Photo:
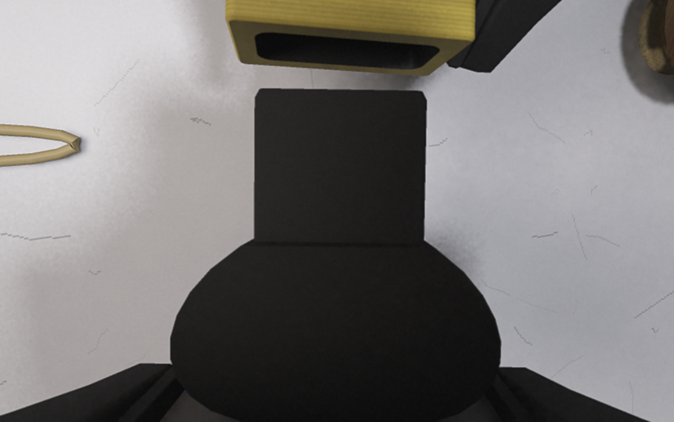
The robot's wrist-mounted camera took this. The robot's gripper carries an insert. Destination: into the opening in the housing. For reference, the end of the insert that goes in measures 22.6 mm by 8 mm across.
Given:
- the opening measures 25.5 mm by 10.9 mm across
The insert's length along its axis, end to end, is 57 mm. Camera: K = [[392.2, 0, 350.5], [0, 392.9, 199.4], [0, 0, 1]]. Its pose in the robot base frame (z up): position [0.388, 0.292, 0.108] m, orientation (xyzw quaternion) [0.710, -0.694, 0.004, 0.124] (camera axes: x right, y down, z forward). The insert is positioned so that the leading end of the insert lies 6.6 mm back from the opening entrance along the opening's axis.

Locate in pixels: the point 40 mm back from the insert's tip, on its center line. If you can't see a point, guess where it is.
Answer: [337, 380]
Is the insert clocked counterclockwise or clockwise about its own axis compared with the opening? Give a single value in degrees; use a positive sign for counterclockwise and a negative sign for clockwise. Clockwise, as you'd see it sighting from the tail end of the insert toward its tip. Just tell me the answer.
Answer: 10
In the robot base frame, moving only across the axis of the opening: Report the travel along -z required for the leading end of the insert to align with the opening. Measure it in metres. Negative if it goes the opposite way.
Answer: 0.0021
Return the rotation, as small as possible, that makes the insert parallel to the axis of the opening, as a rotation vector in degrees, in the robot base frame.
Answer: [0, 1, 0]
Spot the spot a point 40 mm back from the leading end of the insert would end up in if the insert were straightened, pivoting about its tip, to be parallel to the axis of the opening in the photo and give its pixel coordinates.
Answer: [338, 382]
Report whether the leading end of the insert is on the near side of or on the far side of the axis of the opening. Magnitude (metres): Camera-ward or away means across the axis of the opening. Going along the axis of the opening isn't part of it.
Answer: near side, 0.0023 m
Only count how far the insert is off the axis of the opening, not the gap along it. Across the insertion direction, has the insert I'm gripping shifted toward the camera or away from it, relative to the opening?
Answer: It has shifted toward the camera.
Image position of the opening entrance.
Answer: [346, 53]
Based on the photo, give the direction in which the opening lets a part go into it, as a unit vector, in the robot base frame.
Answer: [0.99, 0.00, -0.15]
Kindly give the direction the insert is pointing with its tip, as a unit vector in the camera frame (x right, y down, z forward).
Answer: [0.01, -1.00, -0.04]
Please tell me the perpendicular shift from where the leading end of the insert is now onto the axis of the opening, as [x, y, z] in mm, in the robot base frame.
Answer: [-0.3, -1.0, -2.1]
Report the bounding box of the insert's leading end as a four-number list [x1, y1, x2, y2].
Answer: [257, 87, 424, 103]
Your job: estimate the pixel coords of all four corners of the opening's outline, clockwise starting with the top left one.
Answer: [253, 30], [445, 46], [417, 70], [257, 59]
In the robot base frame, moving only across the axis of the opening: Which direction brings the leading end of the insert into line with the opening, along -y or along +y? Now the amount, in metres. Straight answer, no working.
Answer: -y, 0.0010 m
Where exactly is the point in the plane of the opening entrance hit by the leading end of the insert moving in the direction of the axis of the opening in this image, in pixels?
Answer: [342, 47]
